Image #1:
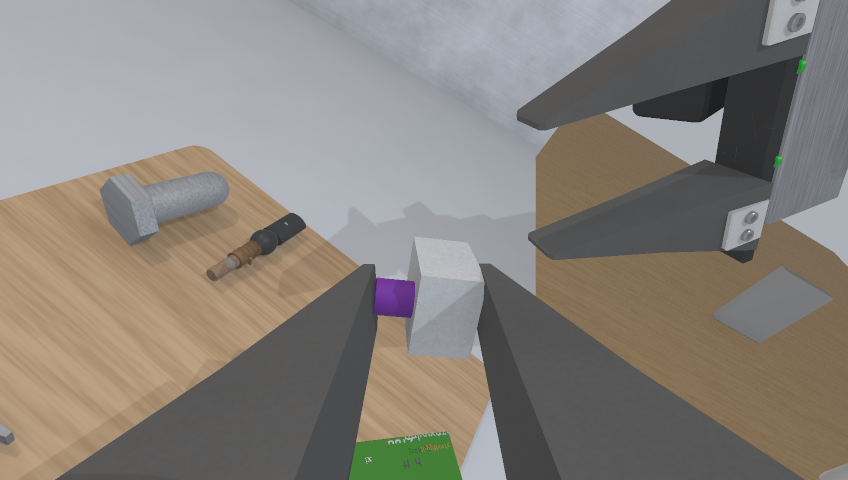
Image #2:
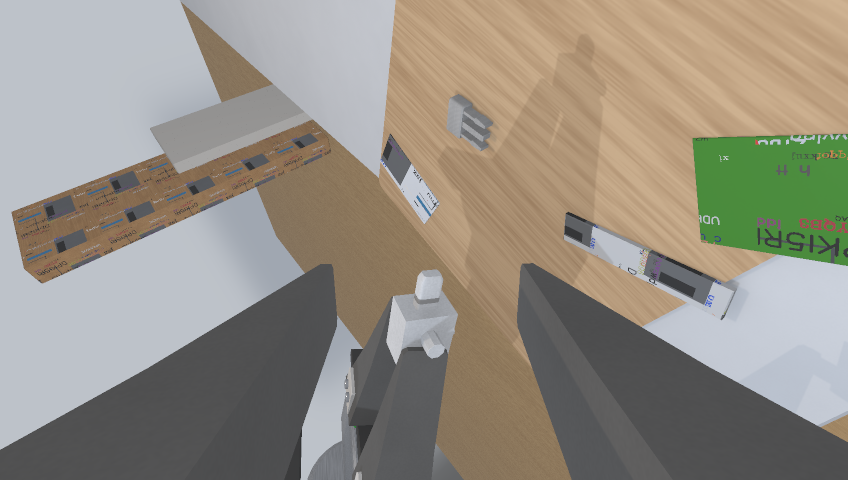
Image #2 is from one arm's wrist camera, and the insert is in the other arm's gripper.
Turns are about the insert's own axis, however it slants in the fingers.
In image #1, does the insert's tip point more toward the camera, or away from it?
away

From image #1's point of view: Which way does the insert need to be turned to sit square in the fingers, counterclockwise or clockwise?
counterclockwise

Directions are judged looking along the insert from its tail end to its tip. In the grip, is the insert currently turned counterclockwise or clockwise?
clockwise
